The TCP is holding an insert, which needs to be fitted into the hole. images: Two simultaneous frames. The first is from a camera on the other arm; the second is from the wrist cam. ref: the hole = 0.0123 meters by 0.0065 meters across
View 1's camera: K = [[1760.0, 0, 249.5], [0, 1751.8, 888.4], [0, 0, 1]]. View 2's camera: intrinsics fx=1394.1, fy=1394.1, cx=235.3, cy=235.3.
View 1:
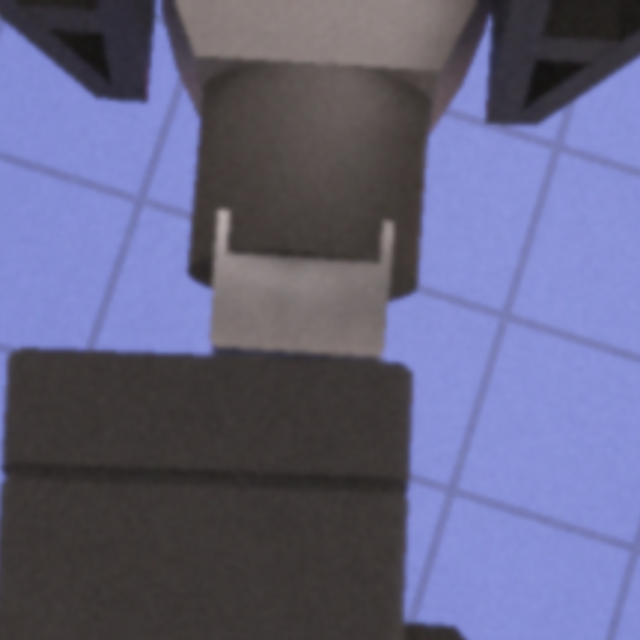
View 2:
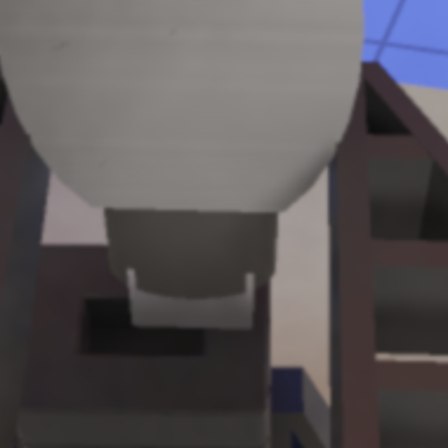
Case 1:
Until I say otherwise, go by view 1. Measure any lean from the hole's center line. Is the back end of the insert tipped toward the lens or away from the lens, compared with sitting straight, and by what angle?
Away from the lens, 4°
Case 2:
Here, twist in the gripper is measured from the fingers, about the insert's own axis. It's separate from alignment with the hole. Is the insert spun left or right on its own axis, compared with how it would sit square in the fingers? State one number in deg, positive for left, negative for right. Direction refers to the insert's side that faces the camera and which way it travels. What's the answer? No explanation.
0
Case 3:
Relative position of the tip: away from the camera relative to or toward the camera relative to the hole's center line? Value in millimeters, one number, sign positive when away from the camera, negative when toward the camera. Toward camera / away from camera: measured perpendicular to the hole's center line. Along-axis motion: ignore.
0.6
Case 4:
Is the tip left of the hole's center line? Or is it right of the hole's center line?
Right
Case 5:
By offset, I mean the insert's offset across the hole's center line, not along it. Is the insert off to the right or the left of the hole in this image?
The right
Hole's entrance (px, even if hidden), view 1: (215, 405)
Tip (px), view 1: (295, 369)
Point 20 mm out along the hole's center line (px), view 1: (228, 117)
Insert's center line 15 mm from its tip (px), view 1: (311, 162)
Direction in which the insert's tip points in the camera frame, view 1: [-0.07, 0.99, -0.14]
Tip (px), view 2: (194, 304)
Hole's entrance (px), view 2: (142, 324)
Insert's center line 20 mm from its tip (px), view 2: (189, 173)
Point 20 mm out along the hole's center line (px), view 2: (124, 212)
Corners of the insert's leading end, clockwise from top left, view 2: (140, 279), (250, 283), (249, 329), (135, 325)
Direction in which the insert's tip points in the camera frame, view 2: [-0.01, 0.61, 0.80]
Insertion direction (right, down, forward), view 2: [0.03, 0.55, 0.84]
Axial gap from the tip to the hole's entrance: 3.0 mm
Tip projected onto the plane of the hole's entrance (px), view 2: (195, 319)
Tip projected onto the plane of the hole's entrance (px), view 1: (293, 412)
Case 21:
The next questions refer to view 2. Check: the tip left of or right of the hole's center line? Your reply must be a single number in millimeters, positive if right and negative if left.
5.3
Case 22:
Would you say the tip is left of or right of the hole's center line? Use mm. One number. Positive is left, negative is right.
-5.3
